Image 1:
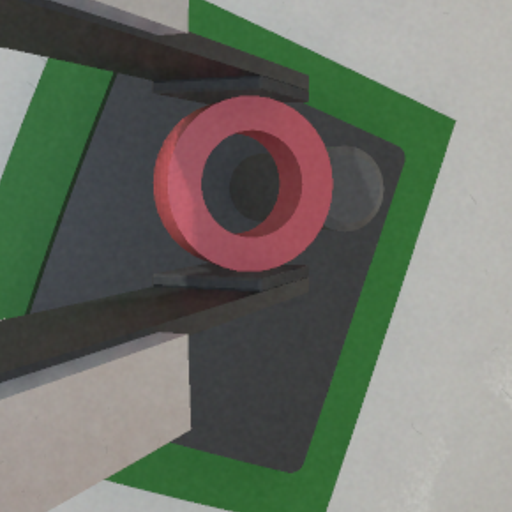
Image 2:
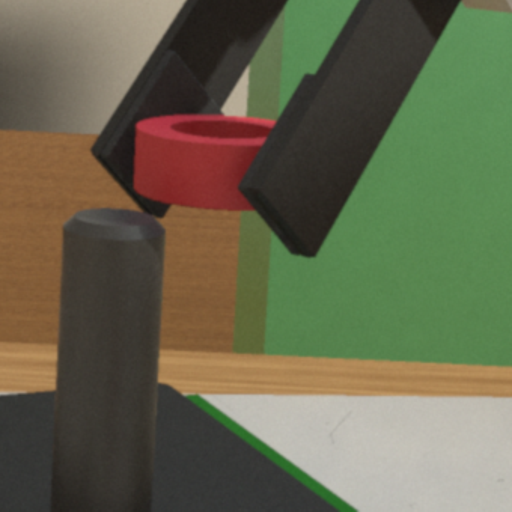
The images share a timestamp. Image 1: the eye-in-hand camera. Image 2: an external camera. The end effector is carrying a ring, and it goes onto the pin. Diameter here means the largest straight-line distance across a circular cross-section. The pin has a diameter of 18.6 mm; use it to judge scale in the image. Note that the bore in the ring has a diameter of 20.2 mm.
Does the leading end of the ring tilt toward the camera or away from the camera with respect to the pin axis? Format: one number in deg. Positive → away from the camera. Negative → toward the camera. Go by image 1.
-0.6
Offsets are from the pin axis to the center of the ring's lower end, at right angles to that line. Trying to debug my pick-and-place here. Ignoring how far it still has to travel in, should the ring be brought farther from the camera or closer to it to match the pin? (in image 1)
Farther
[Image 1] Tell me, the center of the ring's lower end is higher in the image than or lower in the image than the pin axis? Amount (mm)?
Higher, 0.9 mm
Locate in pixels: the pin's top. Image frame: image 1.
(349, 188)
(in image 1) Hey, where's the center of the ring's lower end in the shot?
(232, 183)
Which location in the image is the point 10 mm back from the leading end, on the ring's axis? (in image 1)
(249, 183)
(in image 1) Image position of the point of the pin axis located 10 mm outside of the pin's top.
(370, 189)
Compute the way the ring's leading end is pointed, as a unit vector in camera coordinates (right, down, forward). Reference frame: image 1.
[-0.48, 0.00, 0.88]
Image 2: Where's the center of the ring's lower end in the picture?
(220, 191)
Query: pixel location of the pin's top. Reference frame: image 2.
(114, 216)
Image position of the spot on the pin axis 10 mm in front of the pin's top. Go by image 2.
(117, 162)
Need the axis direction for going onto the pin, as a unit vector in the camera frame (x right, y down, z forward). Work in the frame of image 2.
[-0.04, 0.99, 0.13]
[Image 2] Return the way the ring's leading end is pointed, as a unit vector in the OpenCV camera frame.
[-0.03, 0.99, 0.13]
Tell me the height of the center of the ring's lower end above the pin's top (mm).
1.9 mm
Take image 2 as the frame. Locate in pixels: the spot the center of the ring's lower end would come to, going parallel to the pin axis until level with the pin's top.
(219, 201)
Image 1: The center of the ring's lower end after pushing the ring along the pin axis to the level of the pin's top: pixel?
(230, 183)
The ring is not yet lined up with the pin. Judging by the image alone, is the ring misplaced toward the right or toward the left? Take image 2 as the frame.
Toward the right
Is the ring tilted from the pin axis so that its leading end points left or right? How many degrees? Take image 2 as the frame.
Right, 0.6°
